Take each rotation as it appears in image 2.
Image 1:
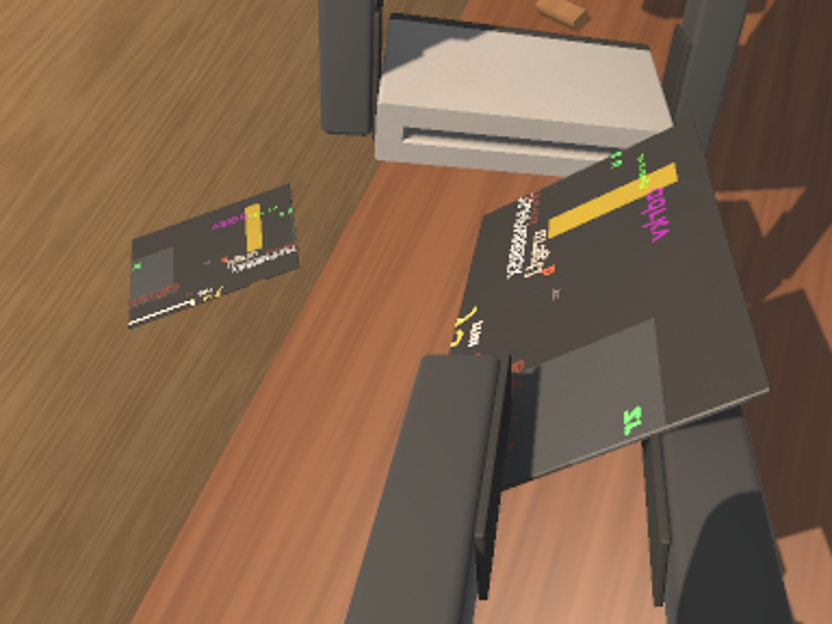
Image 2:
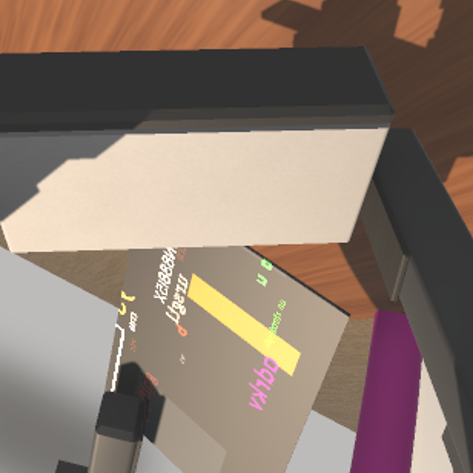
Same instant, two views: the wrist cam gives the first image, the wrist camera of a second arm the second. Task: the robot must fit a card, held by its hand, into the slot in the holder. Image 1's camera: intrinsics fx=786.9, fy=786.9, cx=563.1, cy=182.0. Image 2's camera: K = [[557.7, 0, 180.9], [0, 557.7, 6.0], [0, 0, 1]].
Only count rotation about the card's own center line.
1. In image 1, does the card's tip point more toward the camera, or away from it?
away
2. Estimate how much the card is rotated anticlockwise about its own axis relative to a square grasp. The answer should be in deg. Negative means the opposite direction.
-29
